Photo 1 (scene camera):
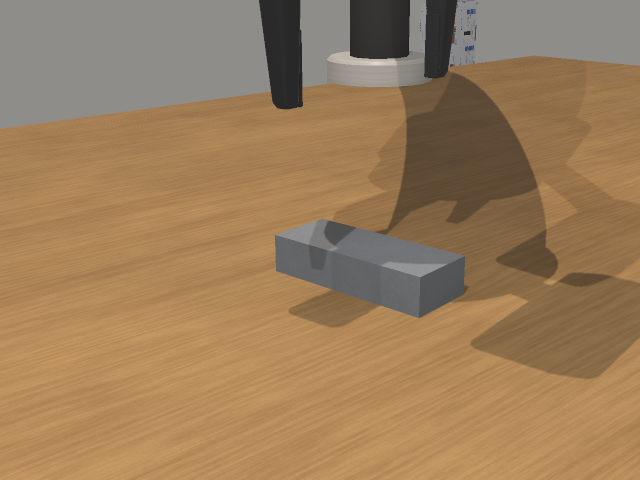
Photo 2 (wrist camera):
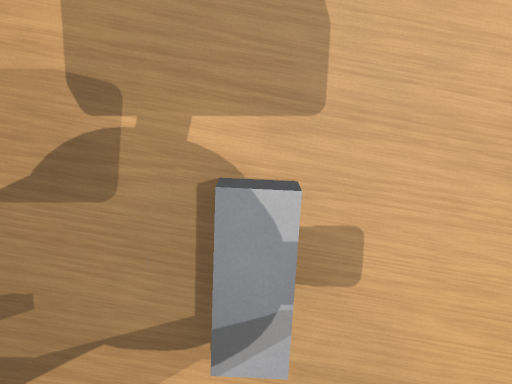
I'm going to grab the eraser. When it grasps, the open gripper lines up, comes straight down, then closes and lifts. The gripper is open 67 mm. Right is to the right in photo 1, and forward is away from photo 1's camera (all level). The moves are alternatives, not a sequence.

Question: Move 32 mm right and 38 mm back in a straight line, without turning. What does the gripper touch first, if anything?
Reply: Nothing

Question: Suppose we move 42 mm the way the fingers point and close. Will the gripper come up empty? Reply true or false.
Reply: true

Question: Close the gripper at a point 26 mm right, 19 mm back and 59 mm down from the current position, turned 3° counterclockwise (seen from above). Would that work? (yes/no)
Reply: no
